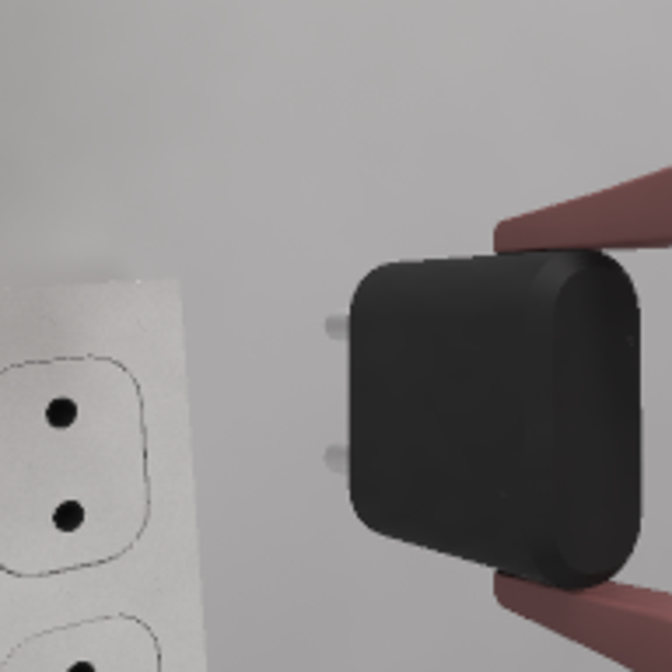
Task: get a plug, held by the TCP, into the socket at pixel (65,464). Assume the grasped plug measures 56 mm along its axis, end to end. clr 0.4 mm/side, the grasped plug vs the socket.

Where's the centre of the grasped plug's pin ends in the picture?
(335, 391)

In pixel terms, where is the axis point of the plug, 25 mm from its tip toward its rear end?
(432, 401)

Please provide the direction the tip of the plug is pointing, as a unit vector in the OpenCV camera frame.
[-0.57, 0.03, 0.82]

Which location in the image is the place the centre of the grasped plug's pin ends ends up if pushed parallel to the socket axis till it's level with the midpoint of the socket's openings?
(146, 372)

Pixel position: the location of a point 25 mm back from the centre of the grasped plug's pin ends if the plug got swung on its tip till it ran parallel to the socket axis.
(439, 400)

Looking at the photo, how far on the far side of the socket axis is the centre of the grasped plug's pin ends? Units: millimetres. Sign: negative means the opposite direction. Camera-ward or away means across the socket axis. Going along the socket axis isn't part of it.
11.4

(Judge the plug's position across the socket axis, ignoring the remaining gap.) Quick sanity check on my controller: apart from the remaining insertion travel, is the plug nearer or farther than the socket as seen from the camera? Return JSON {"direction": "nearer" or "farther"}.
{"direction": "farther"}

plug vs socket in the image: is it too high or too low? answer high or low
high

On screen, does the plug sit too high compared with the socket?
Yes

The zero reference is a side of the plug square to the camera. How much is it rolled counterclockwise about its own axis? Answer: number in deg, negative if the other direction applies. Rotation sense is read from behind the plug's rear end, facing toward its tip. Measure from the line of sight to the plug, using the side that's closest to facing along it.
8

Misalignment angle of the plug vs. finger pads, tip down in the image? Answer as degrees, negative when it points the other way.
0

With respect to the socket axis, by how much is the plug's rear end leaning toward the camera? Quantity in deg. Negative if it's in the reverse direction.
2

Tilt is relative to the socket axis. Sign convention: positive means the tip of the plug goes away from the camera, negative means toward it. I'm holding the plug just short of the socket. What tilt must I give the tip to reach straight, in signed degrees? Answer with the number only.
-2

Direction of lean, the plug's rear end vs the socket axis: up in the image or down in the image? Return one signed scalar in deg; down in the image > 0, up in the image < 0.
1

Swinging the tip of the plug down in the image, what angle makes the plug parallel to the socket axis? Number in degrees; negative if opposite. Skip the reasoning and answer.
1
